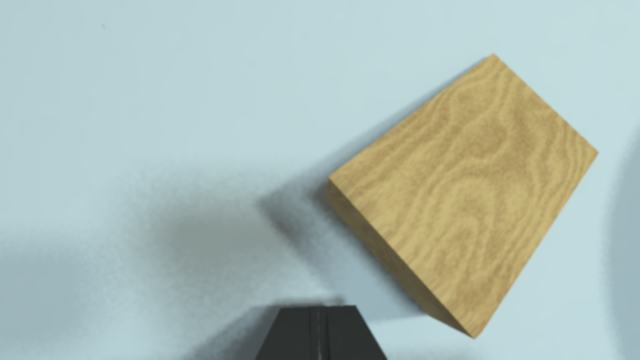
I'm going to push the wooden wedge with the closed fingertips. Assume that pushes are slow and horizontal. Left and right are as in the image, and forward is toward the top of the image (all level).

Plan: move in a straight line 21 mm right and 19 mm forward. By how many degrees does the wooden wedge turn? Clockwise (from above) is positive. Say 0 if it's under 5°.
0
